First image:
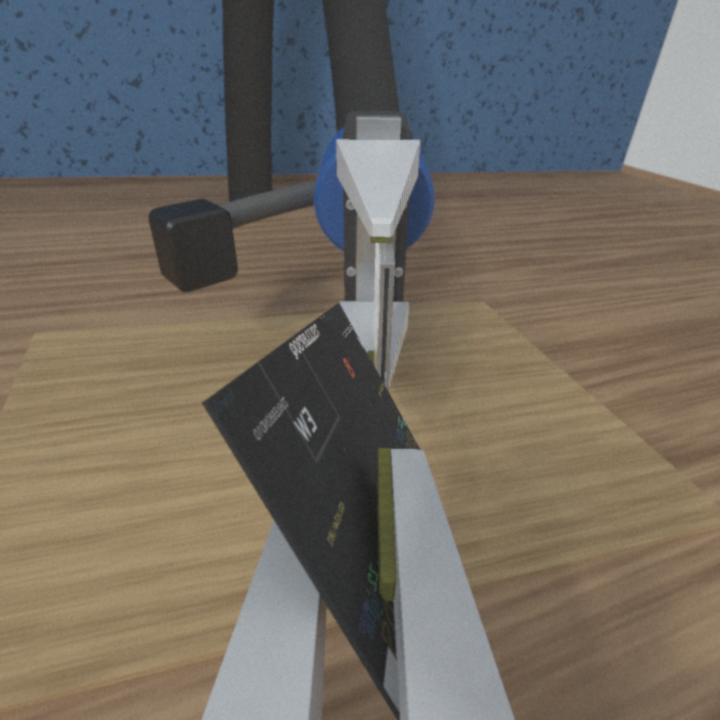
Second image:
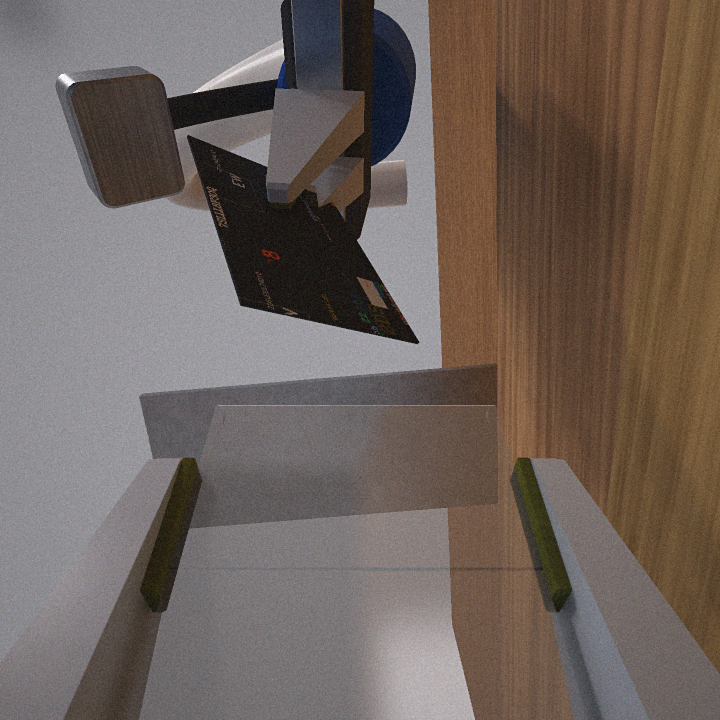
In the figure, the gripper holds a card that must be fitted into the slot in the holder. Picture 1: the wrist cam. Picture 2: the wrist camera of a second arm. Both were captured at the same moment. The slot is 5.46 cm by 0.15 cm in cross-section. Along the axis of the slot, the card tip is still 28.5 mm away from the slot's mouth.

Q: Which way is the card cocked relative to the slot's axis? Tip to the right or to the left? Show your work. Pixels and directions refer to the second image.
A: Tip at (341, 326)
50 mm back along its center line: (289, 220)
If it were straight, that would be at (344, 234)
The difference has a component of 54.4 px to the left
At about 3.15 px/mm, that's 54.4 / 3.15 = 17.3 mm
Its rear end leans asin(17.3 / 50) = 20° that way, so its tip points to the right
=> Right
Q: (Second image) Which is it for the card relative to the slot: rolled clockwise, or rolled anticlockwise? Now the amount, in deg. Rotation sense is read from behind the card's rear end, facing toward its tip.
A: Anticlockwise, 31 degrees
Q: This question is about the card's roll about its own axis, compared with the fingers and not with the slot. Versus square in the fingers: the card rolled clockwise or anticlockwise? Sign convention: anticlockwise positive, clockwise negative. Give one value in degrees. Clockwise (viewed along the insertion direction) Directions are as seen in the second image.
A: 30
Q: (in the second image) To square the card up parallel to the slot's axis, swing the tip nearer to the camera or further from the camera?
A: Nearer
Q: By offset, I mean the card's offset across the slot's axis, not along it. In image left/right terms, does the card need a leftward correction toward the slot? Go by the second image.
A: No
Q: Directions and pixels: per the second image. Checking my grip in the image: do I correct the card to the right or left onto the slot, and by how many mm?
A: Right, 3.8 mm
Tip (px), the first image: (384, 386)
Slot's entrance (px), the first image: (384, 344)
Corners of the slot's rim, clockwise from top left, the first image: (384, 270), (389, 270), (383, 405), (379, 405)
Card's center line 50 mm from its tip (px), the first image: (359, 462)
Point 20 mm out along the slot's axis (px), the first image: (386, 379)
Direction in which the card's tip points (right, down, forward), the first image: [0.15, -0.24, 0.96]
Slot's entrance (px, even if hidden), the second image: (356, 411)
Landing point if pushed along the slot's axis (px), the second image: (338, 408)
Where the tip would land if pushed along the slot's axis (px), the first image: (381, 334)
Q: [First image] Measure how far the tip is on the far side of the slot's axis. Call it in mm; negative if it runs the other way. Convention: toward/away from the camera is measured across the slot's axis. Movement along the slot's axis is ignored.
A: -3.8
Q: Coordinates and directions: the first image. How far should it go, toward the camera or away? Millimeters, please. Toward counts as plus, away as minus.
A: -3.8 mm
